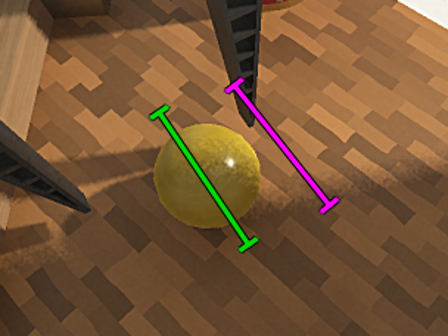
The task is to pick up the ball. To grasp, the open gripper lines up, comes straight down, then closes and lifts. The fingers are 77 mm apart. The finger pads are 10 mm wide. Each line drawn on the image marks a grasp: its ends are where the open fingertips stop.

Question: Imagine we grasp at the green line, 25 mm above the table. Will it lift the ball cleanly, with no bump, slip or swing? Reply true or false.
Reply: true
